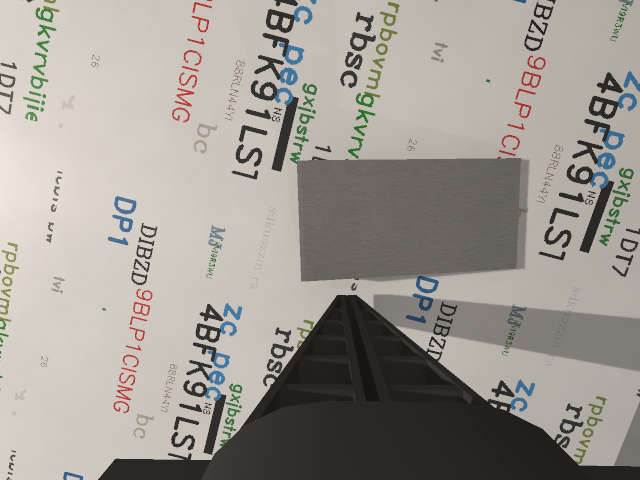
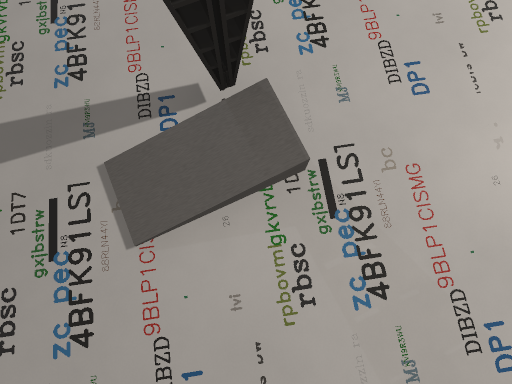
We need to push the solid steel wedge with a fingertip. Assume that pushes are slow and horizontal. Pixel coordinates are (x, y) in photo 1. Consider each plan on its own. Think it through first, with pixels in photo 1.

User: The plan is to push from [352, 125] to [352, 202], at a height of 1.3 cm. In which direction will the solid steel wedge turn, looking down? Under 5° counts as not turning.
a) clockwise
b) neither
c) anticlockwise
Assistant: Center of mass: [383, 218]
Looking along the push, its line passes 1.7 cm right of the center of mass.
Pushing on the right turns it counterclockwise.
Answer: c

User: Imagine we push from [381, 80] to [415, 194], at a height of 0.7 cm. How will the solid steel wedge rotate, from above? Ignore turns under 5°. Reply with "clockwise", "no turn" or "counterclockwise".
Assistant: Center of mass: [383, 218]
Looking along the push, its line passes 1.9 cm left of the center of mass.
Pushing on the left turns it clockwise.
Answer: clockwise

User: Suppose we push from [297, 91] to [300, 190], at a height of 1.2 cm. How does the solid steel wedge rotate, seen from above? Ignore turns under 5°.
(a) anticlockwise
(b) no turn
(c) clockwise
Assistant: Center of mass: [383, 218]
Looking along the push, its line passes 4.2 cm right of the center of mass.
Pushing on the right turns it counterclockwise.
Answer: a

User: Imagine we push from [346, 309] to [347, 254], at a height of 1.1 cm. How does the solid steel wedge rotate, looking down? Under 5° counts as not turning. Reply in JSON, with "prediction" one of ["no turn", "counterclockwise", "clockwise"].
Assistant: Center of mass: [383, 218]
Looking along the push, its line passes 1.9 cm left of the center of mass.
Pushing on the left turns it clockwise.
Answer: {"prediction": "clockwise"}

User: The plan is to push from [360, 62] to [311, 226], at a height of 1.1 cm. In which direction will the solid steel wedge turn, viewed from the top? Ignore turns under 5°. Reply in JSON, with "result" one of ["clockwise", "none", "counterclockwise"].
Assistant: Center of mass: [383, 218]
Looking along the push, its line passes 3.4 cm right of the center of mass.
Pushing on the right turns it counterclockwise.
Answer: {"result": "counterclockwise"}

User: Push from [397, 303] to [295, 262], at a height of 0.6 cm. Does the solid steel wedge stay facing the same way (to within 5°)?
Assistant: Center of mass: [383, 218]
Looking along the push, its line passes 3.9 cm left of the center of mass.
Pushing on the left turns it clockwise.
Answer: No.

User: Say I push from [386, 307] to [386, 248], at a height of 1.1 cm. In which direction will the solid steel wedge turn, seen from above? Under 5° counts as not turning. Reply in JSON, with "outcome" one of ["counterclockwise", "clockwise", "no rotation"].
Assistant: Center of mass: [383, 218]
Looking along the push, its line passes 0.1 cm right of the center of mass.
That leaves almost no lever to turn it.
Answer: {"outcome": "no rotation"}

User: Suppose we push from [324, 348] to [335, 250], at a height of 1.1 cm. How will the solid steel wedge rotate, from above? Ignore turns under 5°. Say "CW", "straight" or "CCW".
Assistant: Center of mass: [383, 218]
Looking along the push, its line passes 2.3 cm left of the center of mass.
Pushing on the left turns it clockwise.
Answer: CW
